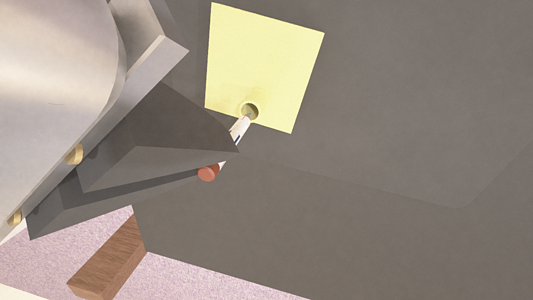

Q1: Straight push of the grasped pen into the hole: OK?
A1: Yes. It's lined up and straight, so slide it straight in.
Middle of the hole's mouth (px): x=249, y=111
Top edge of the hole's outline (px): x=249, y=102
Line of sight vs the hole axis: 26°
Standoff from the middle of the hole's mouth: 0.0002 m
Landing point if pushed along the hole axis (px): x=250, y=113
